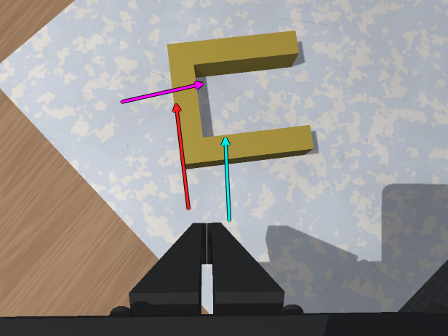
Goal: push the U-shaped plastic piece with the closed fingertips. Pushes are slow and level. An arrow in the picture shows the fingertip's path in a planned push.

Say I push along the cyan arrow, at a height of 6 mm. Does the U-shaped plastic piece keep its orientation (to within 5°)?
Yes
